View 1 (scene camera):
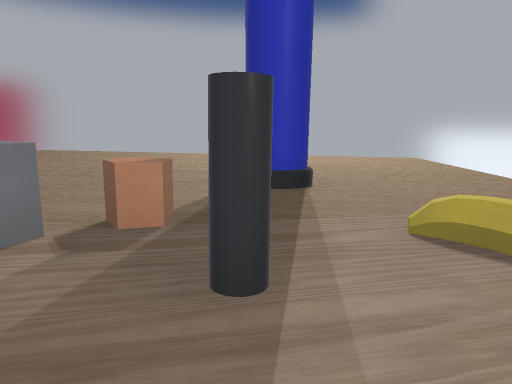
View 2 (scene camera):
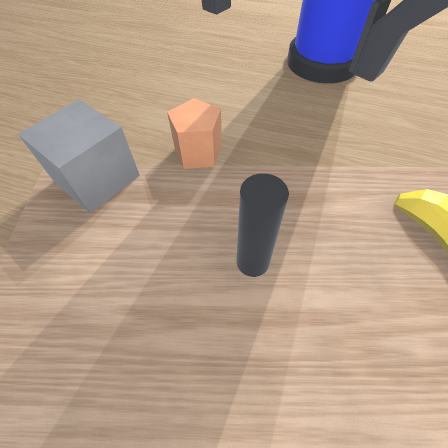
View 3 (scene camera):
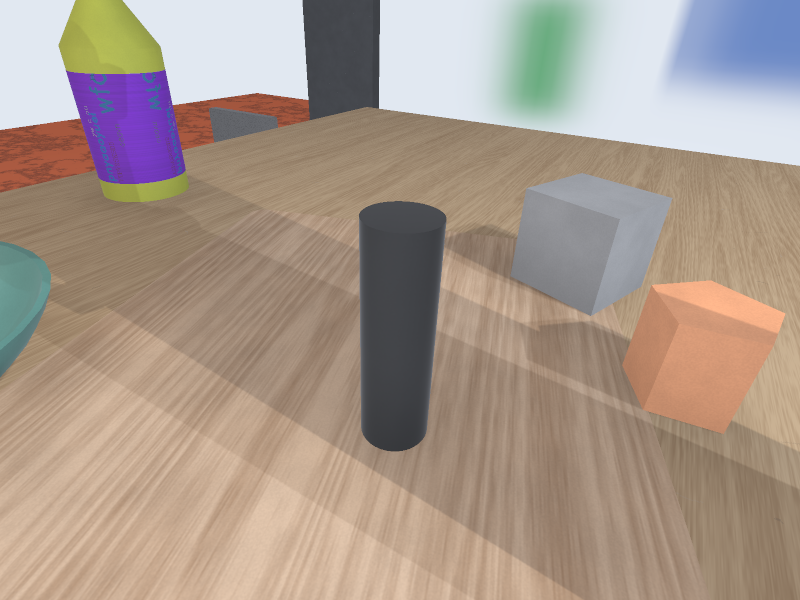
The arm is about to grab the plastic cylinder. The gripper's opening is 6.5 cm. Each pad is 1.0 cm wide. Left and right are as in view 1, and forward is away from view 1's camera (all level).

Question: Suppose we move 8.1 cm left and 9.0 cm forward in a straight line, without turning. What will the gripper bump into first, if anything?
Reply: Nothing
